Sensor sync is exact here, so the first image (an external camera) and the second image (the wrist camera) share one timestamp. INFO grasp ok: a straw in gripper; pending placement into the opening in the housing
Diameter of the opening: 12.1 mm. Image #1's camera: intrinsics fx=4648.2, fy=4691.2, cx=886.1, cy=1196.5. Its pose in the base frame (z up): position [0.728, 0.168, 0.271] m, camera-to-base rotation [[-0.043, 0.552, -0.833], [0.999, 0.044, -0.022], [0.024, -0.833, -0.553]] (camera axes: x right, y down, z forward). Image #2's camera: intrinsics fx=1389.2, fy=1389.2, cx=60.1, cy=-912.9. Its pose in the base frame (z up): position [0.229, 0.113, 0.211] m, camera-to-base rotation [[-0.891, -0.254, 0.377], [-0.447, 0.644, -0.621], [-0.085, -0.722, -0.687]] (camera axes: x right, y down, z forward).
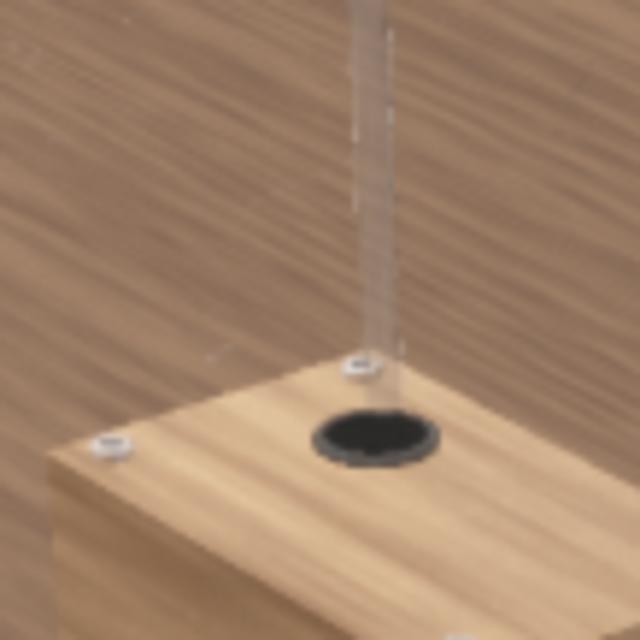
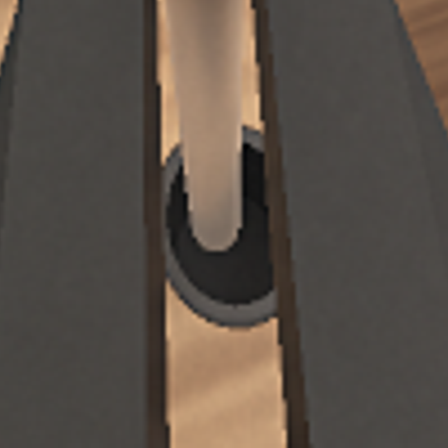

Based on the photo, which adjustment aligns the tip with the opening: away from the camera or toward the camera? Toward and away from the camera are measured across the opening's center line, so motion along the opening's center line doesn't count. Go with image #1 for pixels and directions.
Away
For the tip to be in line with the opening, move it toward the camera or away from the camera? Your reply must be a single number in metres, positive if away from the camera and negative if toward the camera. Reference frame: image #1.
0.0013
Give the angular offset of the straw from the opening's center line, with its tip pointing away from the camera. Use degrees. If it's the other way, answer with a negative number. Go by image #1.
0
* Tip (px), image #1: [383, 403]
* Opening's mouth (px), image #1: [376, 432]
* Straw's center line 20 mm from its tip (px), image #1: [377, 236]
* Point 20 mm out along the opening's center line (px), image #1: [369, 267]
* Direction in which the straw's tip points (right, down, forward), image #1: [-0.02, 0.83, 0.55]
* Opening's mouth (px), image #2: [231, 219]
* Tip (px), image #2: [214, 220]
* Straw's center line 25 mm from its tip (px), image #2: [212, 167]
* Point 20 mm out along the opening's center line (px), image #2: [231, 180]
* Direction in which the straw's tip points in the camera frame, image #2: [0.08, 0.72, 0.69]
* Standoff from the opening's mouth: 0.0042 m
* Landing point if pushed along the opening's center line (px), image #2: [215, 227]
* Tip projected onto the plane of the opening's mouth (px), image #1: [385, 437]
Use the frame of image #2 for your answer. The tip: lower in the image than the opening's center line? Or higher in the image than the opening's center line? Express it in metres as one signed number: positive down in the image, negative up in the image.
0.0006
